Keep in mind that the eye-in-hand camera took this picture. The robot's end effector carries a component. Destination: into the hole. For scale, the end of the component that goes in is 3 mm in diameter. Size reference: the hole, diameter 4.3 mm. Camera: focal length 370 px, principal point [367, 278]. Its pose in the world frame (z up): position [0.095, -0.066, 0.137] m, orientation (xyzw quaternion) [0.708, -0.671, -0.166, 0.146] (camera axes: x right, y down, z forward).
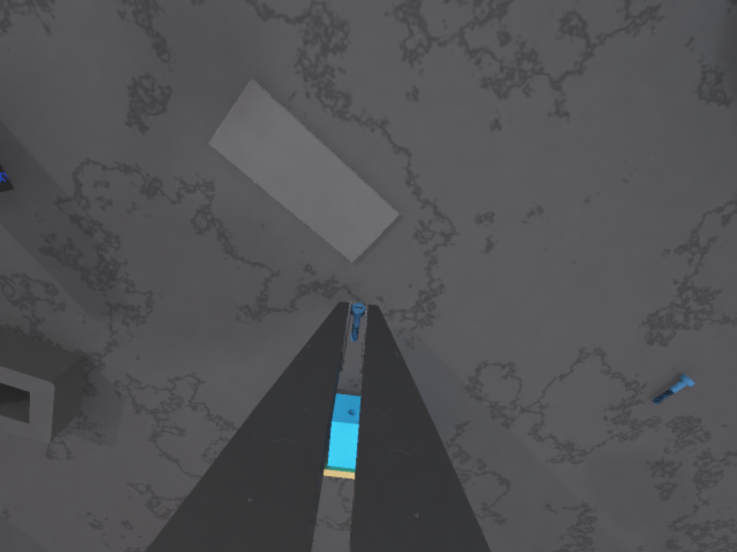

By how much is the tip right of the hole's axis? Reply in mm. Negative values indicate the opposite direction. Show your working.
Tip at [354, 339], hole at [352, 412]
Gap along the axis ≈ 46.1 mm
Pushed straight in, it lands at [345, 417]
Its miss has a component of 6.8 px left
Scale that way ≈ 2.06 px/mm
Offset = 6.8 / 2.06 = 3.3 mm
=> -3.3

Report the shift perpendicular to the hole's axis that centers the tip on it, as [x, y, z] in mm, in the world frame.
[-0.2, -3.3, -4.1]

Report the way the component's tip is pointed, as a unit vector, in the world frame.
[-0.96, 0.08, -0.28]

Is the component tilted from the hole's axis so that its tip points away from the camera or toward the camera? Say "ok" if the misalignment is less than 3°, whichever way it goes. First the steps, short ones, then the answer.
If it were straight, the component would be seen about 55° from end-on
It's seen about 39° from end-on
Its tail end leans 55 - 39 = 16° toward the camera, so its tip points away from the camera
=> Away

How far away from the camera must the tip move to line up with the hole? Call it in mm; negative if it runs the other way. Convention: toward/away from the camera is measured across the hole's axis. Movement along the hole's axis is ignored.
4.1

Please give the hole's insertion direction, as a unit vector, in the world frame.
[-1.00, 0.07, 0.00]

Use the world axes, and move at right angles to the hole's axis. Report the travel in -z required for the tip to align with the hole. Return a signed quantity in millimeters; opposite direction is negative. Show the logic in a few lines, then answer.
Move right ≈ 3.3 mm, along [-0.07, -1.00, 0.01]
Move away from the camera ≈ 4.1 mm, along [0.00, -0.01, -1.00]
z: 3.3 × 0.01 + 4.1 × -1.0 = -4.1 mm
=> 4.1
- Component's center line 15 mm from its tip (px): [357, 315]
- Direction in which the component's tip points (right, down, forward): [-0.11, 0.74, 0.66]
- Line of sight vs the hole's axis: 44°
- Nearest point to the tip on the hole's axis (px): [362, 334]
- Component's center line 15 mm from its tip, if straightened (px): [357, 308]
